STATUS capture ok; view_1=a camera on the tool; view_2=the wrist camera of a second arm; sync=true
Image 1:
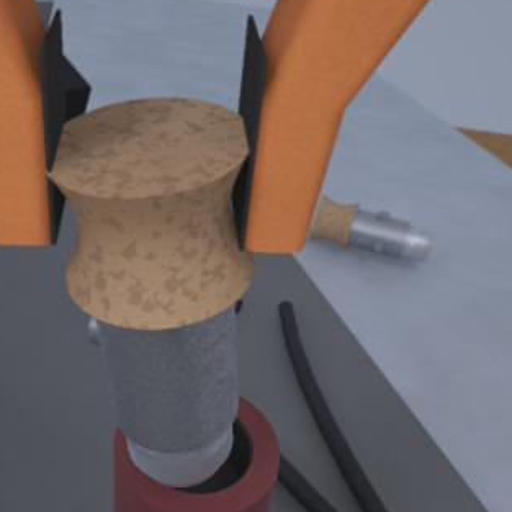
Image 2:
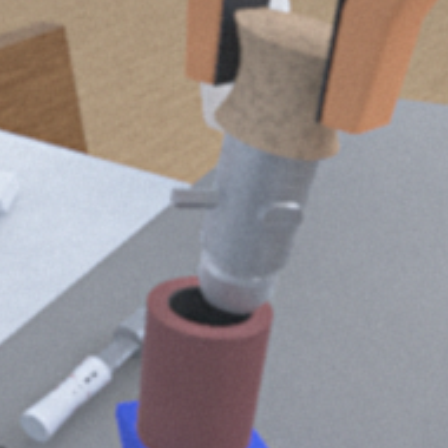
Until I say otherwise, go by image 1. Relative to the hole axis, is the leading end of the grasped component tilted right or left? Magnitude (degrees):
right, 7°
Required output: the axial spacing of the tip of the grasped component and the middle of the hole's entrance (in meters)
0.0026 m
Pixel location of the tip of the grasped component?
(181, 452)
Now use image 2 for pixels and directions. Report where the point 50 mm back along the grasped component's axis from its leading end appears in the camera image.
(287, 92)
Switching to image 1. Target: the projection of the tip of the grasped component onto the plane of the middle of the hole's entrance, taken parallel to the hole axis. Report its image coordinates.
(180, 462)
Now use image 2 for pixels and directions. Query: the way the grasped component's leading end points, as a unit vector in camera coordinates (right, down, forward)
[-0.25, 0.76, 0.59]
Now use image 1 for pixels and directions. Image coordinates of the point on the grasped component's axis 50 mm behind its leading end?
(154, 218)
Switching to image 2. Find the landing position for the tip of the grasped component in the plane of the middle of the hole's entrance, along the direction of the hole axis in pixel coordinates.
(230, 305)
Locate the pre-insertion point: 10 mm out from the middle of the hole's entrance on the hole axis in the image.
(215, 267)
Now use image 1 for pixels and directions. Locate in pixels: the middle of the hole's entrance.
(196, 444)
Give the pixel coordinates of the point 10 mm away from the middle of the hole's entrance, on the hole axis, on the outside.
(200, 407)
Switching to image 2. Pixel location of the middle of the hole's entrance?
(210, 305)
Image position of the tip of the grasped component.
(231, 295)
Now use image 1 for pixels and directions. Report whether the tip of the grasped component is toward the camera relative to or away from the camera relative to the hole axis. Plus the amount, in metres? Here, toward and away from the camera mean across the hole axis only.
toward, 0.0042 m
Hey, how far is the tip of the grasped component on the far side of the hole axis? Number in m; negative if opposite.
-0.0042
